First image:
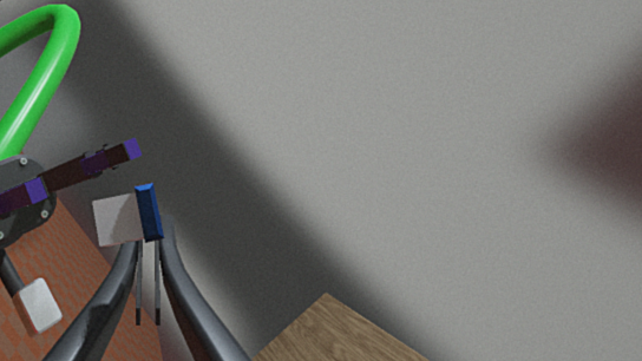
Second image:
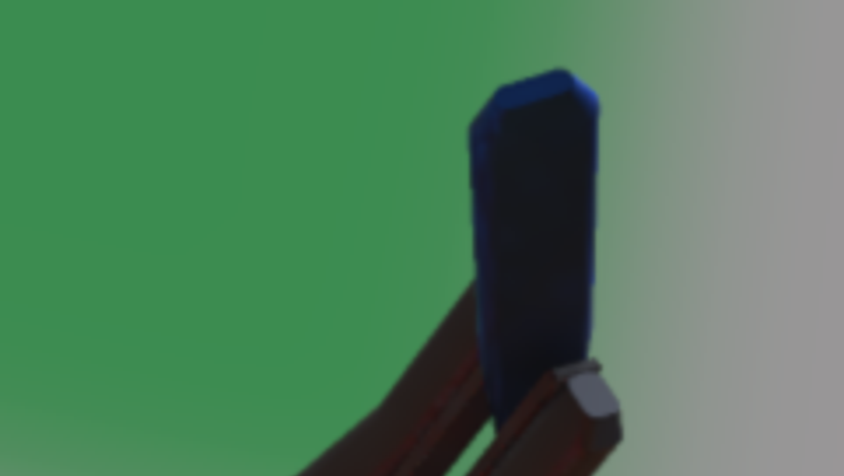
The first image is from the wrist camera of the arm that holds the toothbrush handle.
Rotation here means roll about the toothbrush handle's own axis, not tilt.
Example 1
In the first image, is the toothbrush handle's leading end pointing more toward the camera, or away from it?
Away
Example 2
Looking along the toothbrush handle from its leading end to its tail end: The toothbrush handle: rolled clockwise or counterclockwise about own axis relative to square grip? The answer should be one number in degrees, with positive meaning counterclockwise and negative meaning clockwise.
-12
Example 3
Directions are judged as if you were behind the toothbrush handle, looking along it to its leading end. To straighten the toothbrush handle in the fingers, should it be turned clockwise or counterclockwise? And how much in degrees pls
Clockwise, 12°
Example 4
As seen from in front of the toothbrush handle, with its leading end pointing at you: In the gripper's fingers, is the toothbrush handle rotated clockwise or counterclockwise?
Clockwise
